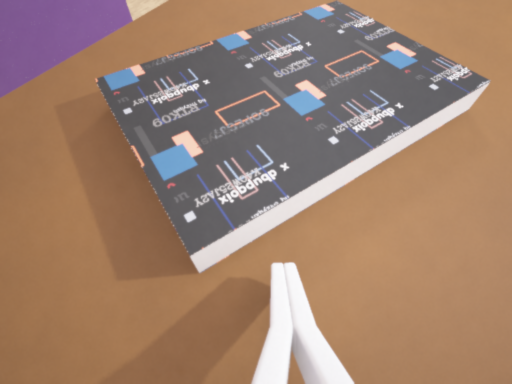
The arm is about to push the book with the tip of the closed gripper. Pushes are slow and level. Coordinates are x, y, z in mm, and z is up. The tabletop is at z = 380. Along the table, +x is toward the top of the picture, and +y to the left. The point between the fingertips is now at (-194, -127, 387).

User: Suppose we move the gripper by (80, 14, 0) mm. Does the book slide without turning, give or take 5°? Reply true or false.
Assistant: false

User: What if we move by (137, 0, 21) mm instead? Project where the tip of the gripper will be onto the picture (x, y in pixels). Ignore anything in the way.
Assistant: (273, 39)

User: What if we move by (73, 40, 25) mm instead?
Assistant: (190, 100)

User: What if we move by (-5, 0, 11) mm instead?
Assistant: (286, 279)
